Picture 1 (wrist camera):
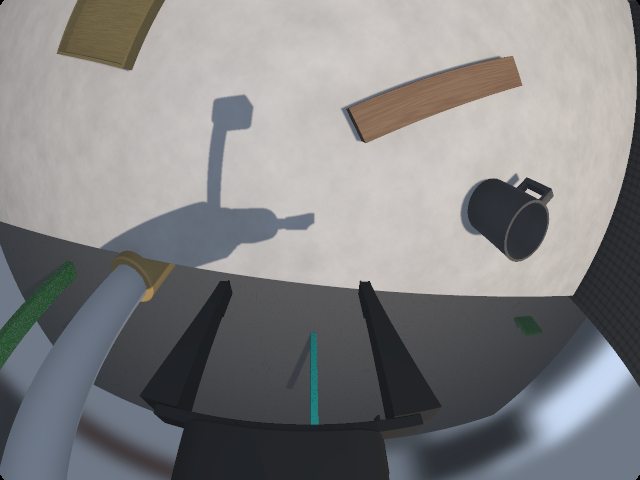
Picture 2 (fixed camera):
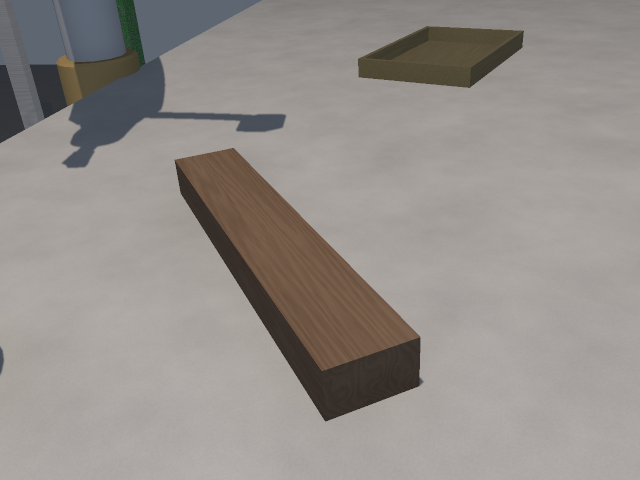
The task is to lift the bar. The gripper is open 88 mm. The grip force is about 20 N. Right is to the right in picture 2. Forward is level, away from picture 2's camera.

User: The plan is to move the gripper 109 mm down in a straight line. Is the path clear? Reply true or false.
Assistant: true
